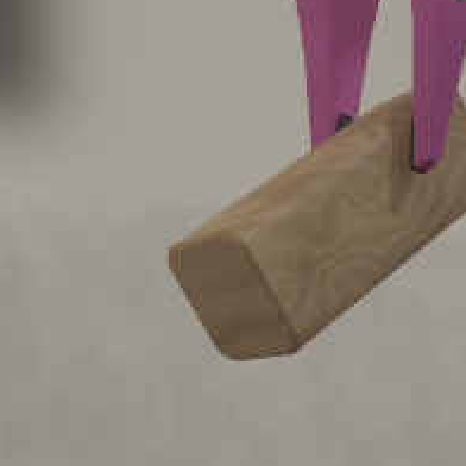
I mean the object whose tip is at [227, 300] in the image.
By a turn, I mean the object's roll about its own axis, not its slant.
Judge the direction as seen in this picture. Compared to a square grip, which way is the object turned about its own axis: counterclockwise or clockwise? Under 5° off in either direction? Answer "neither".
Clockwise
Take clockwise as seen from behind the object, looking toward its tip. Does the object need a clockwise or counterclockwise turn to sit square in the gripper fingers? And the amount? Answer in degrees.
11° clockwise
